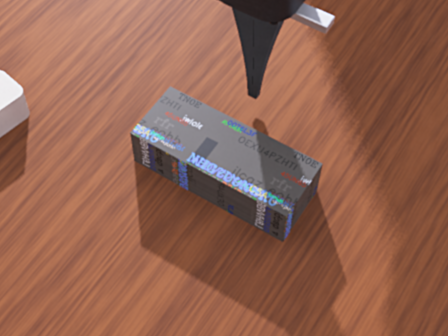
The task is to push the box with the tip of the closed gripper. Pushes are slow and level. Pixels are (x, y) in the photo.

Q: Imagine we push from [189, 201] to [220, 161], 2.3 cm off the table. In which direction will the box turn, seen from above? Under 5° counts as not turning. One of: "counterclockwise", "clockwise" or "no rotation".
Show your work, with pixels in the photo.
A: In the photo, it goes mostly up.
The center of mass is at [225, 162]. Projected to the push's height, it's at [225, 153].
The push's line passes through the center of mass.
Pushing up, through the center of mass, slides it with almost no turn.
Answer: no rotation
